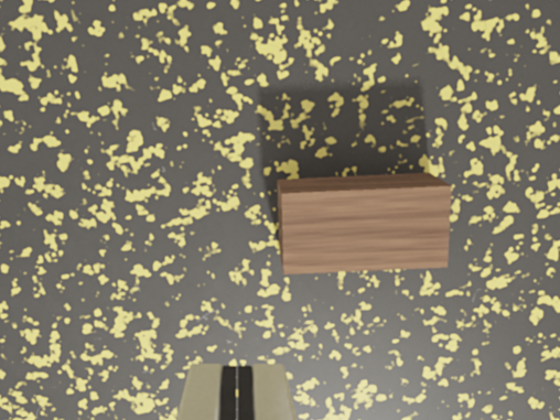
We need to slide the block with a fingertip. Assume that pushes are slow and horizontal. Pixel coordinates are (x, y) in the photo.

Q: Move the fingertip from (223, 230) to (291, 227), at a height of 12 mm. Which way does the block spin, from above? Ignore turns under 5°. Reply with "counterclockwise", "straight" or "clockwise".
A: straight

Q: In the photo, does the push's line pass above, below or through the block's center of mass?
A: Through it

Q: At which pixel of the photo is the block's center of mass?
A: (359, 221)
